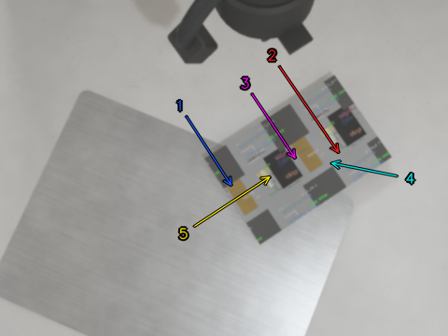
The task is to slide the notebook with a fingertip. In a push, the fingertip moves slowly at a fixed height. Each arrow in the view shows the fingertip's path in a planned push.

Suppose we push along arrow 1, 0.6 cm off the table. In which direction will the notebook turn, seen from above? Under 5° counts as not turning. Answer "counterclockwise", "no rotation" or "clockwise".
counterclockwise
